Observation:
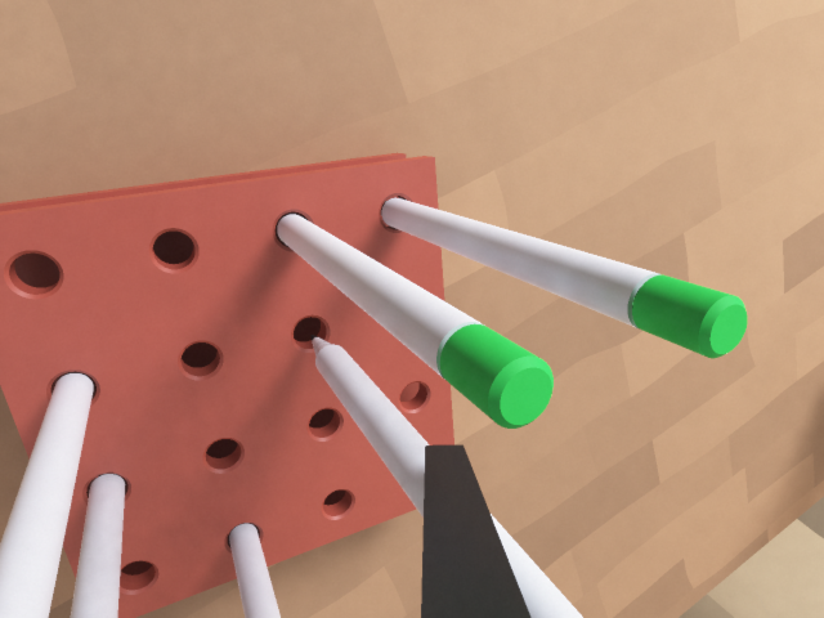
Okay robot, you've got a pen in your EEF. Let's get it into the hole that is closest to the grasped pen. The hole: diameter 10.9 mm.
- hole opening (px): [310, 334]
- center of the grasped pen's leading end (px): [312, 335]
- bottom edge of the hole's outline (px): [311, 349]
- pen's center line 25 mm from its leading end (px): [335, 365]
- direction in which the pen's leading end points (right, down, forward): [-0.42, -0.28, 0.86]
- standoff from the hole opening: 1.7 mm
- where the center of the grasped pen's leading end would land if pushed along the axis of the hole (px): [310, 334]
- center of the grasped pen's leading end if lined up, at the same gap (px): [312, 335]
